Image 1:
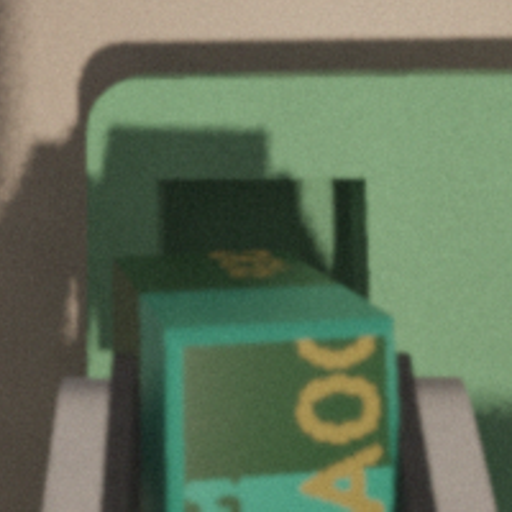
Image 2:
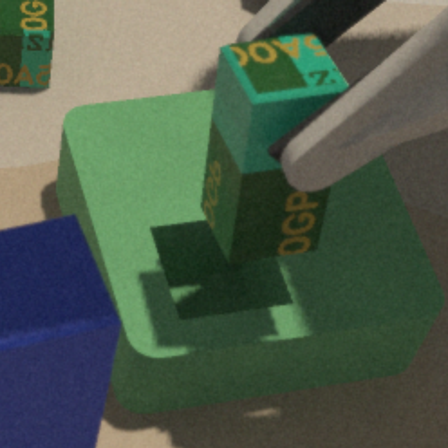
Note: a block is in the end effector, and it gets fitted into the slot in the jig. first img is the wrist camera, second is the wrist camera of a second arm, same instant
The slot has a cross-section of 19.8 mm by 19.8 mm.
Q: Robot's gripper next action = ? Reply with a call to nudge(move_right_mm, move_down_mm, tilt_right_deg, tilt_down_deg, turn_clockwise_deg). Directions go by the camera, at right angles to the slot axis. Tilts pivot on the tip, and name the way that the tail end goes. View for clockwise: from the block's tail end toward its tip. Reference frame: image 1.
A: nudge(5.9, -1.3, -12, 1, 0)
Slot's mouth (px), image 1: (263, 288)
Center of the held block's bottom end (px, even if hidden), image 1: (198, 343)
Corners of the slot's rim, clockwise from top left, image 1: (157, 179), (365, 177), (374, 400), (159, 401)
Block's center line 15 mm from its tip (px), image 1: (237, 391)
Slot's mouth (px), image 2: (220, 265)
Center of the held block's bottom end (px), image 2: (257, 232)
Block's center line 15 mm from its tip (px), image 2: (270, 150)
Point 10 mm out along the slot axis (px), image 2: (232, 225)
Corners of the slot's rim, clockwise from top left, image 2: (149, 227), (259, 212), (293, 303), (179, 320)
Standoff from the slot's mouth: 14.9 mm
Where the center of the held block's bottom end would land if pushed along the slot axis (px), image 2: (237, 291)
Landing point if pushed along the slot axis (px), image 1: (201, 302)
